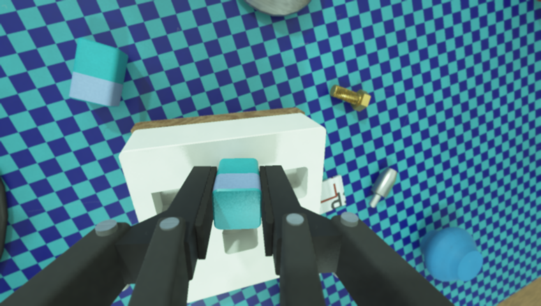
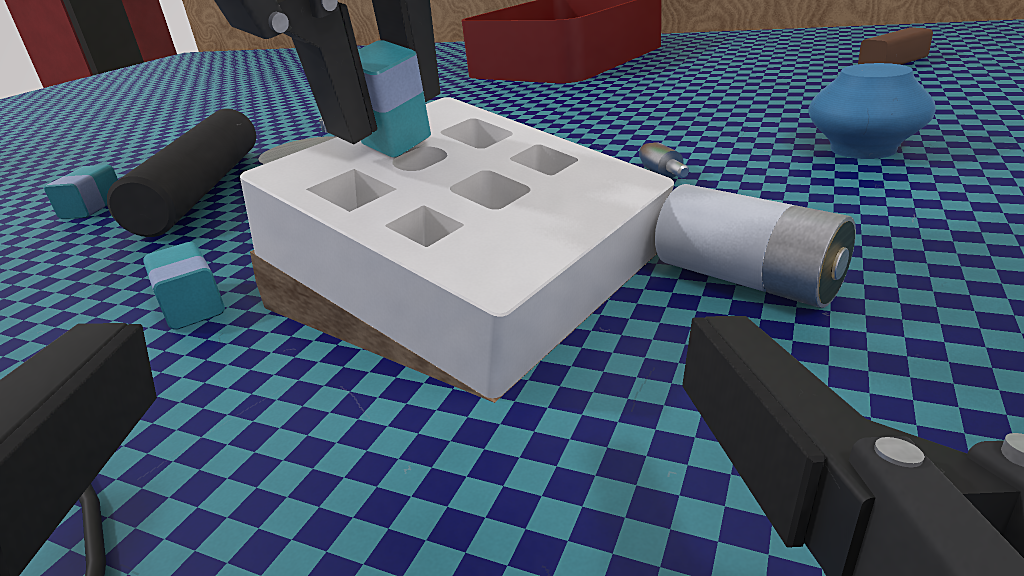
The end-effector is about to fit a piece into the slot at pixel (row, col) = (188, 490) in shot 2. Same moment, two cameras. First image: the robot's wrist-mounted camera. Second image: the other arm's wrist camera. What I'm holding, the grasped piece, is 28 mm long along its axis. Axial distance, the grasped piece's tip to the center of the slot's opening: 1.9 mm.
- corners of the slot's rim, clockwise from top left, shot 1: (221, 228), (257, 221), (258, 247), (225, 255)
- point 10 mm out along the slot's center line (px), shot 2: (492, 157)
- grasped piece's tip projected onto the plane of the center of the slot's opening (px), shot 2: (396, 144)
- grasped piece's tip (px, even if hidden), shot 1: (239, 174)
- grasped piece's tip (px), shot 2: (396, 139)
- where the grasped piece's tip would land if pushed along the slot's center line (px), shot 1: (238, 172)
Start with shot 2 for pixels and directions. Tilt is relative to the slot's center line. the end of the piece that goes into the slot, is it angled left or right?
right
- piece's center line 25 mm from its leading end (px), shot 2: (379, 65)
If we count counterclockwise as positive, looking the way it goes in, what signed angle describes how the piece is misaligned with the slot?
-3°
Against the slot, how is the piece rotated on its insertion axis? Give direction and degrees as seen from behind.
Clockwise 3°
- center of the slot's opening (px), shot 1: (240, 238)
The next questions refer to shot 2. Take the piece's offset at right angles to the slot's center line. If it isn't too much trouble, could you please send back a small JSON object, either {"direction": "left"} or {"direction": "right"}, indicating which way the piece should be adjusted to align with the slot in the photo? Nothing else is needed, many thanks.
{"direction": "right"}
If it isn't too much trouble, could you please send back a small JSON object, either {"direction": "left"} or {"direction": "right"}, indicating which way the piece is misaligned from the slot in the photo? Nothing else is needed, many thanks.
{"direction": "left"}
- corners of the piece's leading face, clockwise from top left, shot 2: (361, 143), (398, 121), (431, 135), (394, 158)
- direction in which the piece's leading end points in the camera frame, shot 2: [0.07, 0.72, 0.69]
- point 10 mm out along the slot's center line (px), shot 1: (244, 252)
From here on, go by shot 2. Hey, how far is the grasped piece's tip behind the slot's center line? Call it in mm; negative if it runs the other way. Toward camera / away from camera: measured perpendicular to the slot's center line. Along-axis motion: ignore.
27.9
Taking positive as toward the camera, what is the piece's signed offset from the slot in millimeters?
-27.9 mm
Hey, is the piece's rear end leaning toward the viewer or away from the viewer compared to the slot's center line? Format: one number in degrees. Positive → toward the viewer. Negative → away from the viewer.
7
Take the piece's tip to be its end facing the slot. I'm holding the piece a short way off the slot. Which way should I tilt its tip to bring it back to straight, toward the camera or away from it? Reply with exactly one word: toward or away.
toward
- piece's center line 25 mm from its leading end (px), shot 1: (237, 205)
